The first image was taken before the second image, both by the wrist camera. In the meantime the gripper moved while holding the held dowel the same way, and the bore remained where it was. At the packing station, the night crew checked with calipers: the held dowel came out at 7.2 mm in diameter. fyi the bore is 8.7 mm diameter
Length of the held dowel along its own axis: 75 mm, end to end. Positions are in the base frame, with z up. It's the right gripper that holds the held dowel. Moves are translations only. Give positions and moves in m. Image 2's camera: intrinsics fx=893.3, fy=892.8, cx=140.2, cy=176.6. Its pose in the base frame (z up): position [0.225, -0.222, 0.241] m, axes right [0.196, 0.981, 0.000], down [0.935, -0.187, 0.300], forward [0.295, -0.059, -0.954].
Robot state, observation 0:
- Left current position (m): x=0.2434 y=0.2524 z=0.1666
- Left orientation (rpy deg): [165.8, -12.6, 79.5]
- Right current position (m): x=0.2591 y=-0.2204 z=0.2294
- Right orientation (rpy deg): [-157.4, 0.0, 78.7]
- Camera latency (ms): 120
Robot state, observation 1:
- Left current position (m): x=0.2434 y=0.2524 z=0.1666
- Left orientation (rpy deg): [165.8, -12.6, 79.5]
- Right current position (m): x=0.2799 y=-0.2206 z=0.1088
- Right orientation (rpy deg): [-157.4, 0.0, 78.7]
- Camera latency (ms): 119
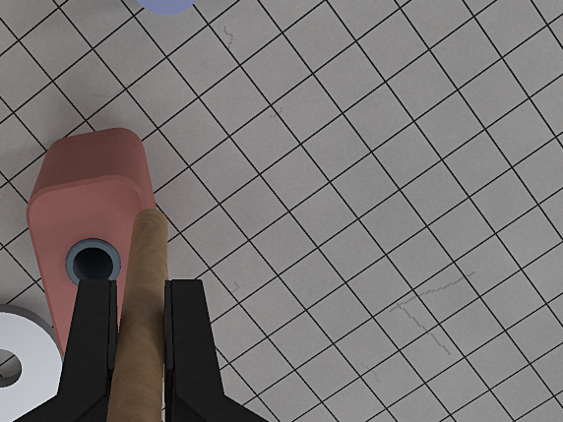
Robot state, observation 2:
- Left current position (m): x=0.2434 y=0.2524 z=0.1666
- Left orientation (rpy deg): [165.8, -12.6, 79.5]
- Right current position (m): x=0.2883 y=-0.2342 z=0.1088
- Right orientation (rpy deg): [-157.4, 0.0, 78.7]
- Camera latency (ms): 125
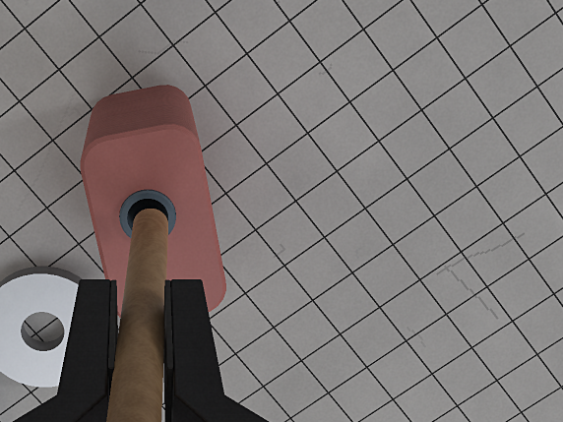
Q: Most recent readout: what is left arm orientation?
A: [165.8, -12.6, 79.5]

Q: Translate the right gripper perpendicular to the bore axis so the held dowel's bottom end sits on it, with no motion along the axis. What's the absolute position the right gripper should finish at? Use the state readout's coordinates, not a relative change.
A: x=0.2885 y=-0.2348 z=0.1088

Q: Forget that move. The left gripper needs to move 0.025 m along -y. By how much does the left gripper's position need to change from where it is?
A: x=0.0000 y=-0.0250 z=0.0000
